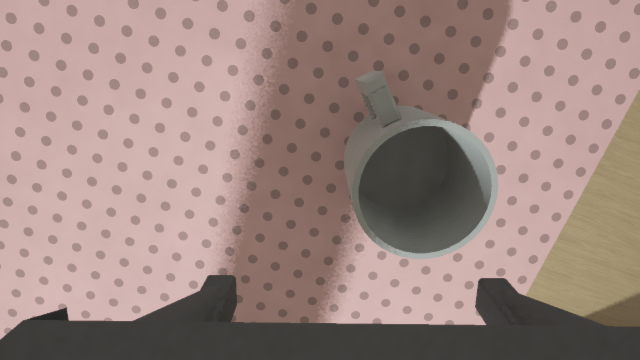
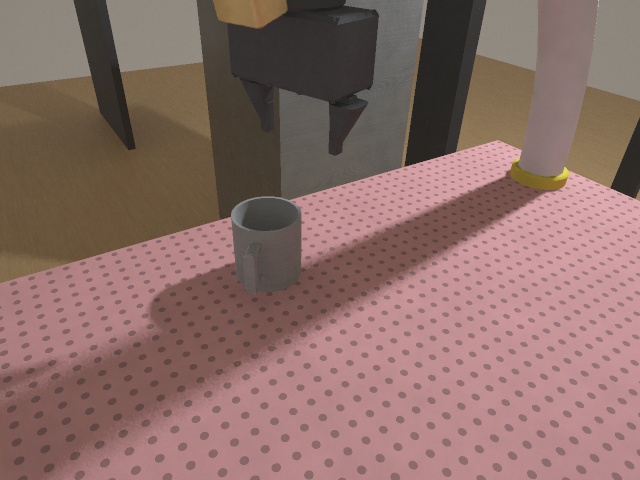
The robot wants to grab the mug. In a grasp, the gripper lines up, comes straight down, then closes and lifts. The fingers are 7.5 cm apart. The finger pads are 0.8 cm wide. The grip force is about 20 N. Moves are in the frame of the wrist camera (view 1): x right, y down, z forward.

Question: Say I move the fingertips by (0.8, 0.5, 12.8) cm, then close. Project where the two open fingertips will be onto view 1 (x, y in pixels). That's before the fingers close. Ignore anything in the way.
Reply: (291, 243) and (411, 244)

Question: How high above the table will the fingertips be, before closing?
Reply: 5.7 cm

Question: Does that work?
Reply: No.

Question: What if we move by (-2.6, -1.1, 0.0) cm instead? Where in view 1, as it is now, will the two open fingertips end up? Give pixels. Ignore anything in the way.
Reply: (155, 254) and (394, 256)

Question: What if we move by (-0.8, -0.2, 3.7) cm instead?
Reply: (235, 260) and (421, 262)

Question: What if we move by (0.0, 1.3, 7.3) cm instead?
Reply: (266, 277) and (420, 279)

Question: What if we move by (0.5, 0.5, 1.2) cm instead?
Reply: (258, 296) and (477, 299)

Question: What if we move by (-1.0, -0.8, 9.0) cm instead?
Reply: (251, 231) and (392, 232)

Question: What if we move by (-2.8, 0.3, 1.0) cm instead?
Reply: (161, 291) and (383, 293)
